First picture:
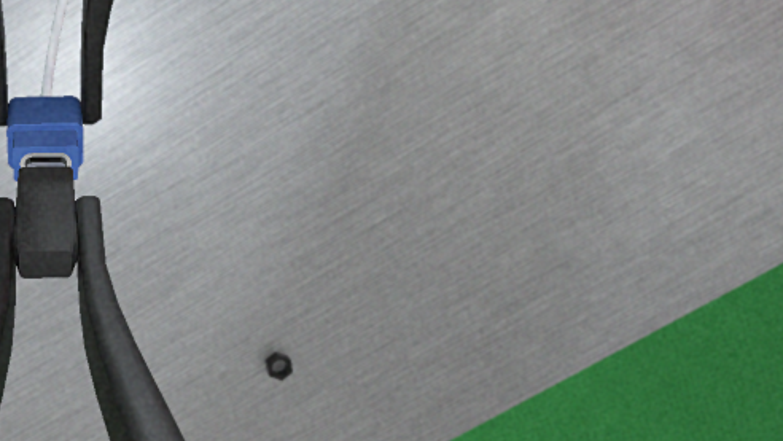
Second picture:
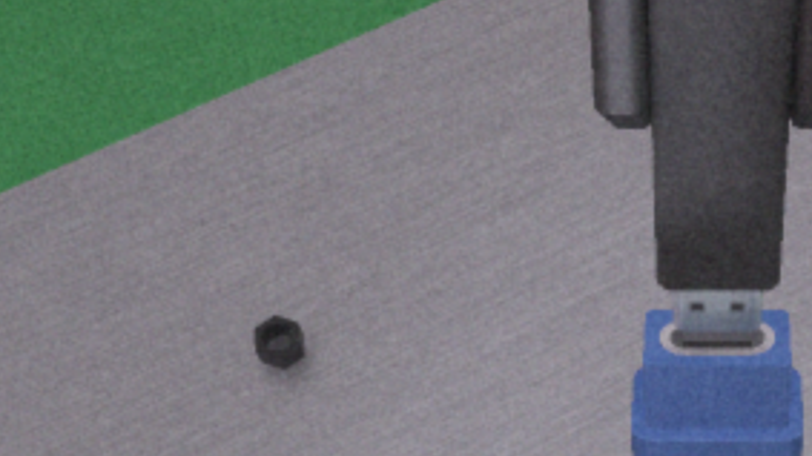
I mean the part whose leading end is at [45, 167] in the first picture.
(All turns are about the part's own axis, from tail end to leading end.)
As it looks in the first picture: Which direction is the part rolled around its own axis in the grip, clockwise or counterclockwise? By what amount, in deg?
0.0°
